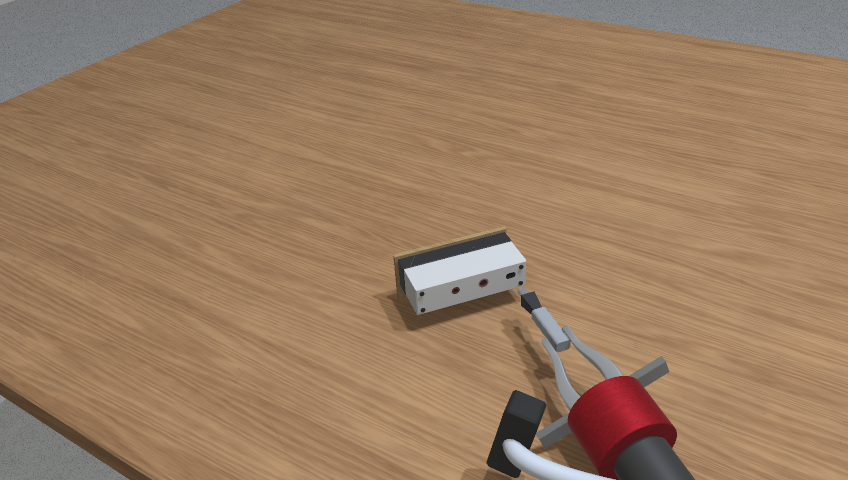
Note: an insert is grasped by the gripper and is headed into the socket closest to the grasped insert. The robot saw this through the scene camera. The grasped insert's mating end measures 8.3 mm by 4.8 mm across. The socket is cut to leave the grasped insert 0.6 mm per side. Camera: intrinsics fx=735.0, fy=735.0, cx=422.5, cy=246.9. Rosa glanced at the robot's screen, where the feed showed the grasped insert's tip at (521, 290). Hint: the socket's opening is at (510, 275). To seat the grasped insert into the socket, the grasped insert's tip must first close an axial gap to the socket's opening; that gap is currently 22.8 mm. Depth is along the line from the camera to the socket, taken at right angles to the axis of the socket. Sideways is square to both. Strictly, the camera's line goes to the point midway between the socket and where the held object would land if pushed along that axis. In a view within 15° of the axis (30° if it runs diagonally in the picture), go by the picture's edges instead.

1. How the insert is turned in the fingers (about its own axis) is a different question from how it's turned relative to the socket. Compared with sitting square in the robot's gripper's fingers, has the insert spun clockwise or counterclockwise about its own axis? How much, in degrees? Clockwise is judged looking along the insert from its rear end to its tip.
Unclear from this view: somewhere between 37.0° clockwise and 0.0°. I'd look again from closer, or from another side.
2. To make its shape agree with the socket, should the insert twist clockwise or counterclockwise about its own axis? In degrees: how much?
Can't tell exactly from this view: somewhere between 14.0° clockwise and 23.0° counterclockwise. I'd look again from closer, or from another side.
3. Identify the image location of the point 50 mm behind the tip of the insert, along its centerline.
(547, 325)
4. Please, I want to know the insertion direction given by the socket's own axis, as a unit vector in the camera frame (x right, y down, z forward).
[-0.34, -0.54, 0.77]
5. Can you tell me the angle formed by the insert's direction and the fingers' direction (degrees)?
3.3°
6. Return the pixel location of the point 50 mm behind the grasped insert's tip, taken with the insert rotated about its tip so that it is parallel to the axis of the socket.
(547, 325)
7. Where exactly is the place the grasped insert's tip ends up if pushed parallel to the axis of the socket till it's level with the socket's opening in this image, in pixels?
(510, 275)
